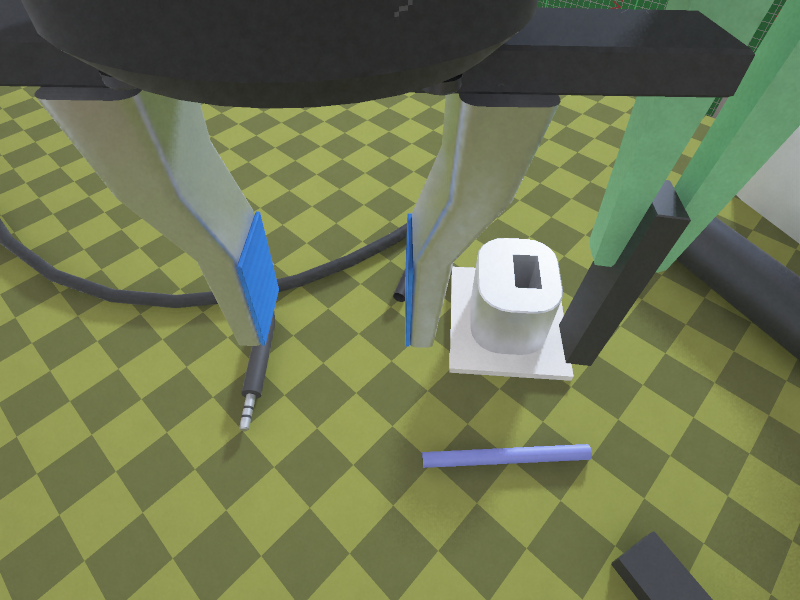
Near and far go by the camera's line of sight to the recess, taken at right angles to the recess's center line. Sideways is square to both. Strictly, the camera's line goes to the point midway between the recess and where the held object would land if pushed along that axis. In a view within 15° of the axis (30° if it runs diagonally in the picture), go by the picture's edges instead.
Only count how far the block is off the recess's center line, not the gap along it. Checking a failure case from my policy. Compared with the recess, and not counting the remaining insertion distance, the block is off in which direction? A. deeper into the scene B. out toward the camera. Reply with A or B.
B
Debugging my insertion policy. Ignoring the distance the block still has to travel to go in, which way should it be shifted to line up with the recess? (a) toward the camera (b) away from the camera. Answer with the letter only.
b
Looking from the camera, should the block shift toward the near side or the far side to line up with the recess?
Far side
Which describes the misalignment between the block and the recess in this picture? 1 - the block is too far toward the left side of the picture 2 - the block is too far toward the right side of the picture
2
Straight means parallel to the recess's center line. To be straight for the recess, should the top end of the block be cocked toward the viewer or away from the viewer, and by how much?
Toward the viewer, 5.5°
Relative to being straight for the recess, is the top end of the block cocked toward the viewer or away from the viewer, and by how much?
Away from the viewer, 5.5°
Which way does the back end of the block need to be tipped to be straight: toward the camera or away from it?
The back end needs to be tipped toward the camera.
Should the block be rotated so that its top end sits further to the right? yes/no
no
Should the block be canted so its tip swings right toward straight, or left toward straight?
Right
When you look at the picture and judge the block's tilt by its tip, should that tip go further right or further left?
The tip should go further right.
